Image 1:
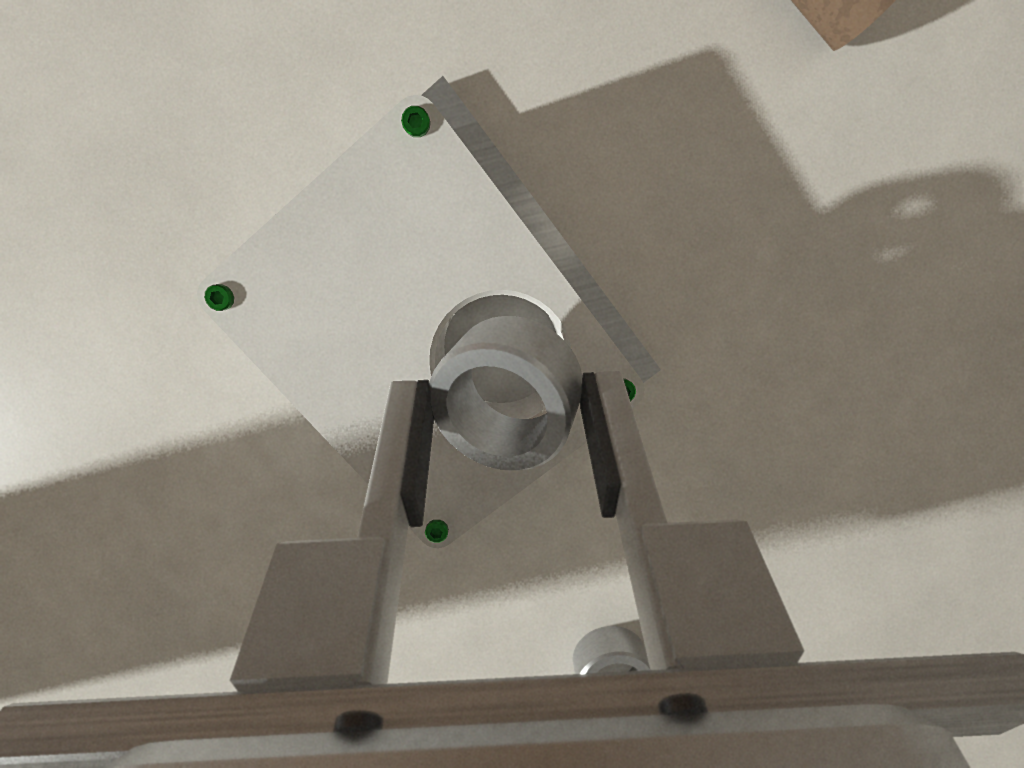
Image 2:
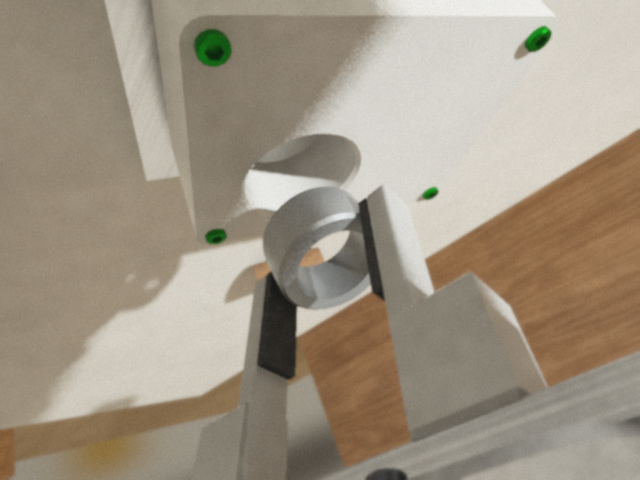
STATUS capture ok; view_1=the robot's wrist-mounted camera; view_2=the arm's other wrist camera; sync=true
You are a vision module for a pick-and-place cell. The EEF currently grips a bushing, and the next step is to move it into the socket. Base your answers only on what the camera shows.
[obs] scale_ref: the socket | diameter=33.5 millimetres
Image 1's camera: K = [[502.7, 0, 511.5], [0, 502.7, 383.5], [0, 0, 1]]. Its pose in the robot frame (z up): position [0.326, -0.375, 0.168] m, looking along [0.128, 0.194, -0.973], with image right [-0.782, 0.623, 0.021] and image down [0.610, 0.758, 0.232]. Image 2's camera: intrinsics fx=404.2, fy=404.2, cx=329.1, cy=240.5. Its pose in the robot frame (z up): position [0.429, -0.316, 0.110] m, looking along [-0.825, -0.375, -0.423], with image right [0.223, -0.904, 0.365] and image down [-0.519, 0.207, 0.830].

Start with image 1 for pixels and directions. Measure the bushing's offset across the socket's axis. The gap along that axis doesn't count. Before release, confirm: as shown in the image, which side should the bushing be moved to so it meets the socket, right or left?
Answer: Left
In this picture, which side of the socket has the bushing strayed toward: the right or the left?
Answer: It has strayed toward the right.
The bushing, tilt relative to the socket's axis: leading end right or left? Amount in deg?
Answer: 18° right
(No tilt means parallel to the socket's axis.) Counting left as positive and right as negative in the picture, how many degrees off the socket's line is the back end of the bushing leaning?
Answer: 18°
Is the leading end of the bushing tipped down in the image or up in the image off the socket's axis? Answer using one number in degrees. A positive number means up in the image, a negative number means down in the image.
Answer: 16
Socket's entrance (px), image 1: (501, 362)
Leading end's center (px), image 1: (516, 379)
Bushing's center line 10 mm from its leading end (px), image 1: (502, 402)
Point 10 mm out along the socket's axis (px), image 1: (501, 370)
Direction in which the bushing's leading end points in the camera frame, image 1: [0.29, -0.48, 0.83]
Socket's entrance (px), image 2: (303, 180)
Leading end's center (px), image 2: (315, 235)
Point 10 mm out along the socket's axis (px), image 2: (315, 208)
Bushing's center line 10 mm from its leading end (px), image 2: (330, 256)
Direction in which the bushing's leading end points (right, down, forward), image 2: [-0.40, -0.55, 0.73]
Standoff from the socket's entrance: 17.1 mm
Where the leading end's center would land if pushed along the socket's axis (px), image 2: (294, 186)
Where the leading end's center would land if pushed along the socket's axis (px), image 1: (514, 363)
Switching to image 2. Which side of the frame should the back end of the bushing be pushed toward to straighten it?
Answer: Left
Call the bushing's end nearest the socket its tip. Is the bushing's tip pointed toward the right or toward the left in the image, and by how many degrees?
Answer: Toward the left, 8°
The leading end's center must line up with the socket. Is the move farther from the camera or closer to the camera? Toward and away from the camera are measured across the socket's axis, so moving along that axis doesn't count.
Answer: Closer
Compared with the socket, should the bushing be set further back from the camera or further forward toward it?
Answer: Further forward
